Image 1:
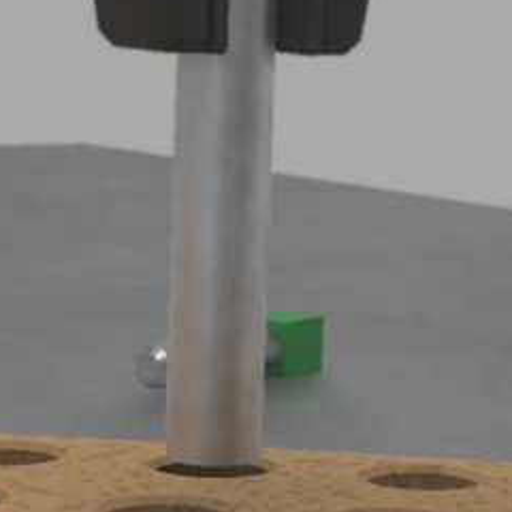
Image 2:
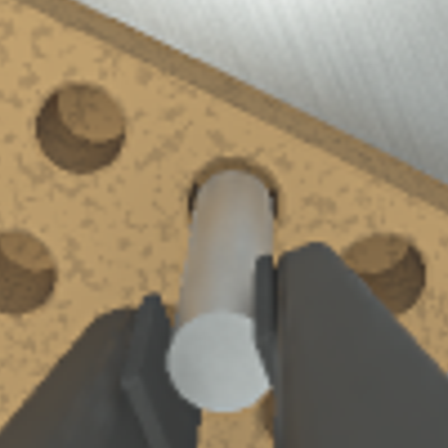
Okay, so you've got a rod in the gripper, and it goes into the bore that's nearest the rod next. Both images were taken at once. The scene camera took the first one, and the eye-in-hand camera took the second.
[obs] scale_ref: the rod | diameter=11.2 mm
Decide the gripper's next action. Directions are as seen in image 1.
It's lined up and straight, so push it straight in.
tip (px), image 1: (212, 456)
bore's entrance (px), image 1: (212, 464)
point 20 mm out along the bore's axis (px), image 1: (217, 296)
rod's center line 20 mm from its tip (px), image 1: (218, 288)
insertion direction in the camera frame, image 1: [-0.06, 0.99, 0.13]
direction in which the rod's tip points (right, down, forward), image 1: [-0.06, 0.99, 0.13]
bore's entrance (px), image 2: (233, 205)
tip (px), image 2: (233, 208)
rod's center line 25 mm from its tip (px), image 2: (229, 261)
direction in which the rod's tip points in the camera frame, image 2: [0.07, -0.28, 0.96]
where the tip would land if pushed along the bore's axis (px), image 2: (233, 206)
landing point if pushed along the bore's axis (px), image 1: (212, 464)

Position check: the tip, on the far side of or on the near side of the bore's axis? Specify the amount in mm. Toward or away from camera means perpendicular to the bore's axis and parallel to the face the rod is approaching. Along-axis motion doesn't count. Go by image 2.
0.0 mm
